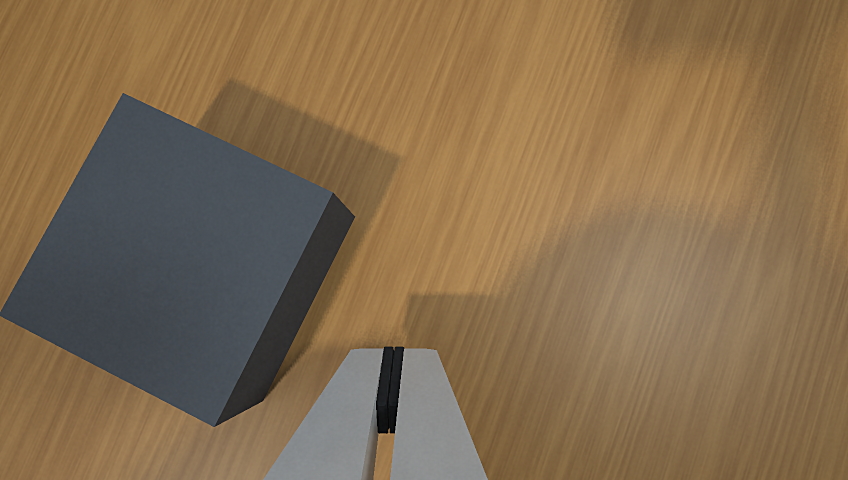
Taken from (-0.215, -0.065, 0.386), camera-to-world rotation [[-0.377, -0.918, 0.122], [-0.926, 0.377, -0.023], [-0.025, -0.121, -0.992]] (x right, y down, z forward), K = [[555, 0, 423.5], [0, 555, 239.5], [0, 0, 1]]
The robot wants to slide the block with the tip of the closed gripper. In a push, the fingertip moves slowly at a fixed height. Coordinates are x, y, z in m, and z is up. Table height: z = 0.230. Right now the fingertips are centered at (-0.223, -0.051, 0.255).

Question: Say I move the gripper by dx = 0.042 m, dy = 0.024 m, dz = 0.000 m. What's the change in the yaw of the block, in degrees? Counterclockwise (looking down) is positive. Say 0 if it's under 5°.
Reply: 14

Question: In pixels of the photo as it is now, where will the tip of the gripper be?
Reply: (236, 234)

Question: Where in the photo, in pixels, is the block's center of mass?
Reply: (198, 259)

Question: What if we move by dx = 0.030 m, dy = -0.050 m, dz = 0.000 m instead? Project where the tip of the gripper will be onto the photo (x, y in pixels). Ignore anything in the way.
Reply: (542, 162)

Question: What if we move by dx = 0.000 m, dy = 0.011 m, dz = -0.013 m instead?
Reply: (359, 371)

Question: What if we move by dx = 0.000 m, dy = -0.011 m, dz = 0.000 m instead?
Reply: (437, 342)

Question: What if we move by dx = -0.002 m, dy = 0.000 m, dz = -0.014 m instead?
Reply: (402, 362)
